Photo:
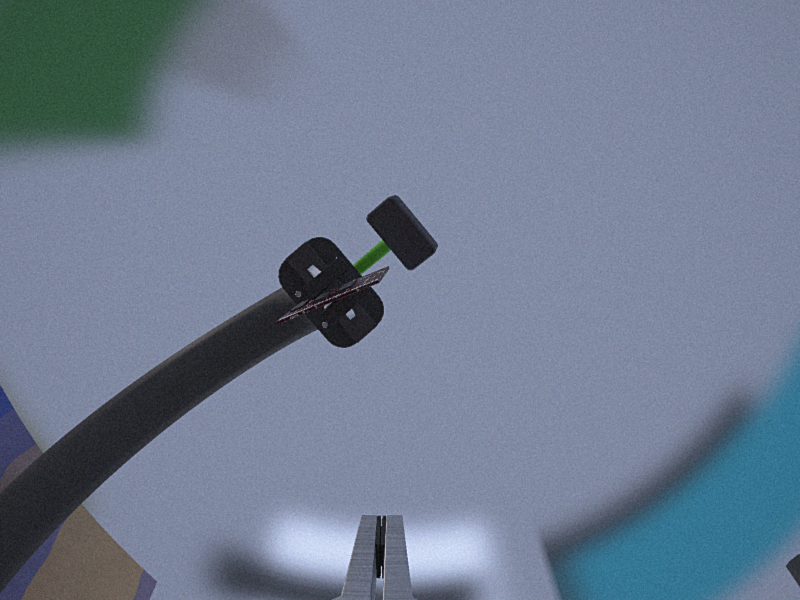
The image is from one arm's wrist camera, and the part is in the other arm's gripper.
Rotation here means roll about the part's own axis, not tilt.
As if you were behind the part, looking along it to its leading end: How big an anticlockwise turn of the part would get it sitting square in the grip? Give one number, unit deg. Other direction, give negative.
-17
